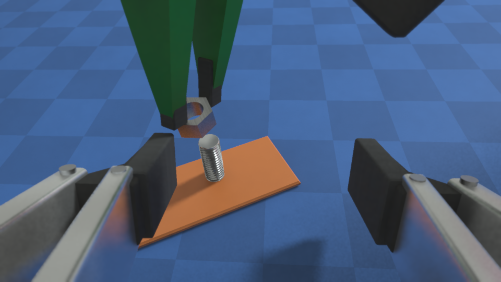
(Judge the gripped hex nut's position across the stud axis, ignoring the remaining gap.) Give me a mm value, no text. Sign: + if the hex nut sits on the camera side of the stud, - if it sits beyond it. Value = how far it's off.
-1.9
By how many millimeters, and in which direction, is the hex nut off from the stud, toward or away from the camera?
1.9 mm away from the camera
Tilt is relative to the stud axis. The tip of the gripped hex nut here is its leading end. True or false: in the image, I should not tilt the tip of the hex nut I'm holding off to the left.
False
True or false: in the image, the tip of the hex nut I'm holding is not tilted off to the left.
True
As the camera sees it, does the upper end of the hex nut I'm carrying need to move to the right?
Yes
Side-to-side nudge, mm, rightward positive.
3.9 mm
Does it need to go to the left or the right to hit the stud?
right
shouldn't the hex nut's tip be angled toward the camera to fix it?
yes
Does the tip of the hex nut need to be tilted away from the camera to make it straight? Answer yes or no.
no
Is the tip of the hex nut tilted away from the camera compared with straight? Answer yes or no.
yes
